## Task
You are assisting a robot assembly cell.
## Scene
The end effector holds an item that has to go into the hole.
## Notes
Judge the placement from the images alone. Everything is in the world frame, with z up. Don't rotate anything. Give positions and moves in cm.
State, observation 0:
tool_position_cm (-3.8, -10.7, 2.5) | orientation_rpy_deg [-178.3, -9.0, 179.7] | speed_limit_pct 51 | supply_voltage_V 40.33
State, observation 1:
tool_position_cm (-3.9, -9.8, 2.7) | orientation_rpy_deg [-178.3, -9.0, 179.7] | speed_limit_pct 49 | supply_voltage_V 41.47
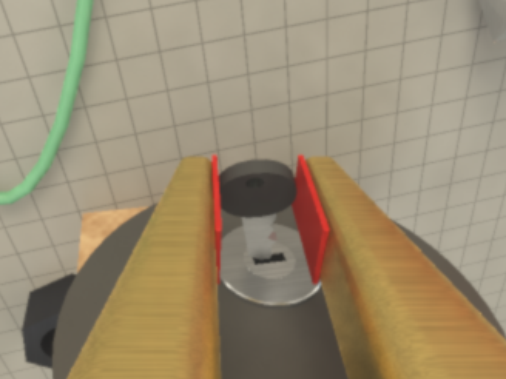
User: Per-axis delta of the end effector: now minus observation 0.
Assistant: (-0.1, 0.9, 0.2)
